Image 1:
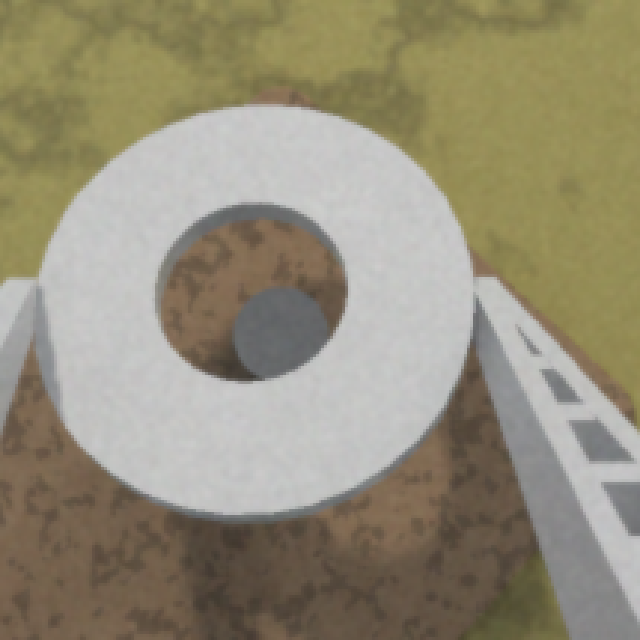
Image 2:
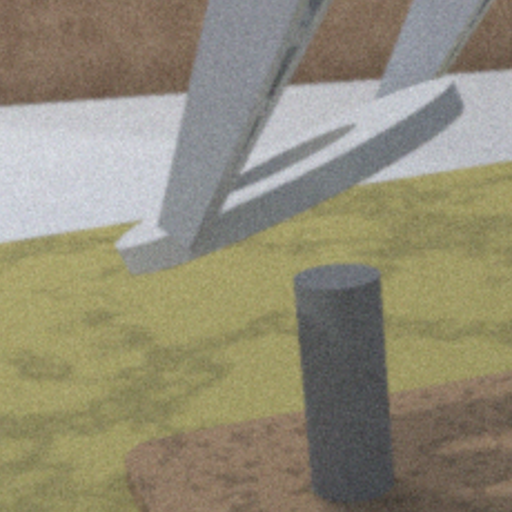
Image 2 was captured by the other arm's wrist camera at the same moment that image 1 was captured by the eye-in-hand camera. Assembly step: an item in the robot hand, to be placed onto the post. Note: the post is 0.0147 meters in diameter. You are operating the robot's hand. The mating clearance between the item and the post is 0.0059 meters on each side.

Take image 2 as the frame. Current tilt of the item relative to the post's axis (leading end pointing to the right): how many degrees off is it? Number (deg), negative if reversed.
21
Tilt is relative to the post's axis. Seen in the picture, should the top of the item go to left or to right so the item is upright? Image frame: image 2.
right
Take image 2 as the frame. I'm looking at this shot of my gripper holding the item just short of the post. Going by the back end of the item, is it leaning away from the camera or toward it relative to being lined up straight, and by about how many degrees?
Away from the camera, 5°
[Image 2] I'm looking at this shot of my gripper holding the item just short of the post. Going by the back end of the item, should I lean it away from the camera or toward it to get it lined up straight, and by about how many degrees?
Toward the camera, 5°
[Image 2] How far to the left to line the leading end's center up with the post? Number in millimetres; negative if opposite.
-5.5
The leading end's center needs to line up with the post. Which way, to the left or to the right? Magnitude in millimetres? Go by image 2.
5.5 mm right
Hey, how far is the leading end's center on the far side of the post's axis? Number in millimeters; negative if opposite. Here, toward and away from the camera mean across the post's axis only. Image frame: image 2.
-1.5
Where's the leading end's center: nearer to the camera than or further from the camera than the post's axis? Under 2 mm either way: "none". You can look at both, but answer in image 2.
none
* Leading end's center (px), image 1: (254, 302)
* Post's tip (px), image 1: (281, 334)
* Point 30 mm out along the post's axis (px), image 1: (286, 329)
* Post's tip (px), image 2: (336, 276)
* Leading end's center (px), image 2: (295, 187)
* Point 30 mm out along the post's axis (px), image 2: (322, 95)
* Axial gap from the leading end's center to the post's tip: 15.8 mm
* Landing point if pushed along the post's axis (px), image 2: (303, 281)
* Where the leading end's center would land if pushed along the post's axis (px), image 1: (254, 308)
